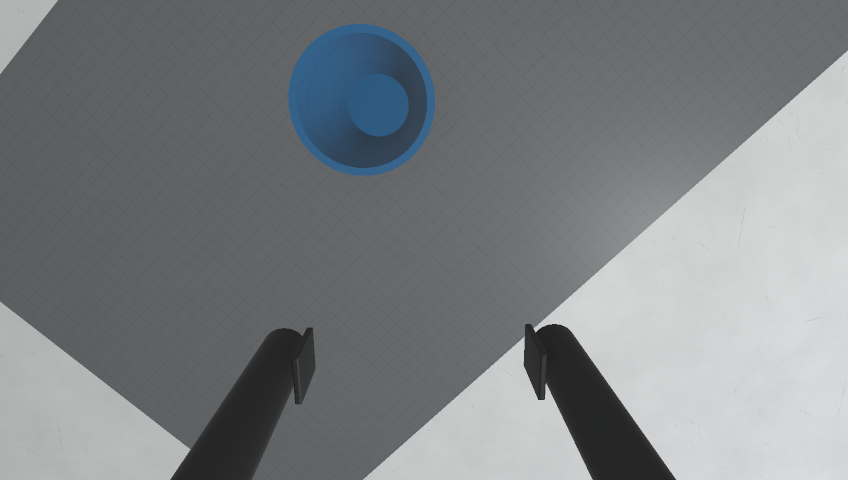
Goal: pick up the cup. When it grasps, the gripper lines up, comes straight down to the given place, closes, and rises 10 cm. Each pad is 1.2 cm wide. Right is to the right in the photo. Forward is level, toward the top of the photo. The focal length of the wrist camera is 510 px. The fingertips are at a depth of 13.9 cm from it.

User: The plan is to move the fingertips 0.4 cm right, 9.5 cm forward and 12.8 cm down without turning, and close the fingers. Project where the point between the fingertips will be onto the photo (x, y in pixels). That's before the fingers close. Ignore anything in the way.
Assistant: (425, 40)

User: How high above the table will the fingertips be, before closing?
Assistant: 7.8 cm

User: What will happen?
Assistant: A finger hits the cup on the way in.

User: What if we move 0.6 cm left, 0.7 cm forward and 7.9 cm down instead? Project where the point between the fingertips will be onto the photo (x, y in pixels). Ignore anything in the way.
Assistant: (404, 248)

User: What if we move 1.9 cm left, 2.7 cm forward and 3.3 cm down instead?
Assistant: (359, 222)

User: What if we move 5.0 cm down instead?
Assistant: (418, 286)

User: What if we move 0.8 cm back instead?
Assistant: (419, 371)
